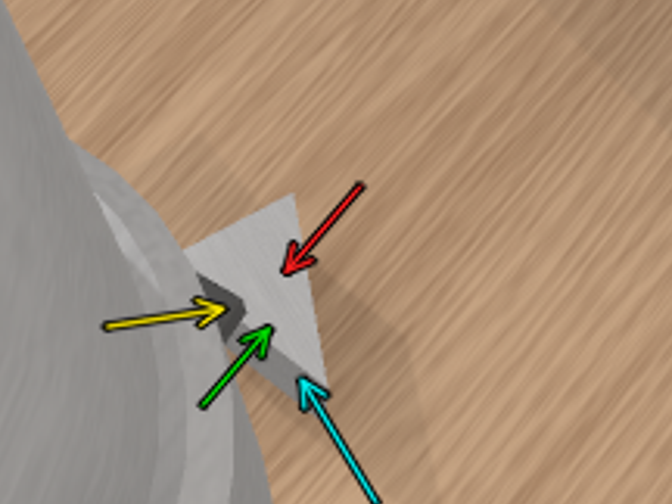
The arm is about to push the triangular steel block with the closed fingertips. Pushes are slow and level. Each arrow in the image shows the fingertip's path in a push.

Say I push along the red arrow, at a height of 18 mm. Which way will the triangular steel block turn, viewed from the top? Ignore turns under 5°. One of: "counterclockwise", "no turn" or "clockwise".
counterclockwise
